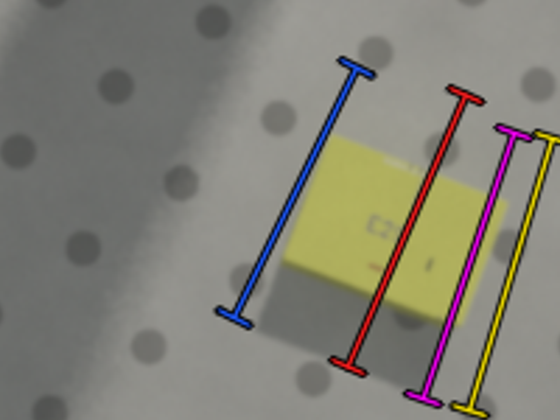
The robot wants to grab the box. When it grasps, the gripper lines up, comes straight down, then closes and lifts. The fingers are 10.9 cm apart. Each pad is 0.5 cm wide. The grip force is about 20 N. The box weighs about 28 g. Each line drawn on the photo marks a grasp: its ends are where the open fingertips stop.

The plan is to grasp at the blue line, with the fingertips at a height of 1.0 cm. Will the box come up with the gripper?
No.
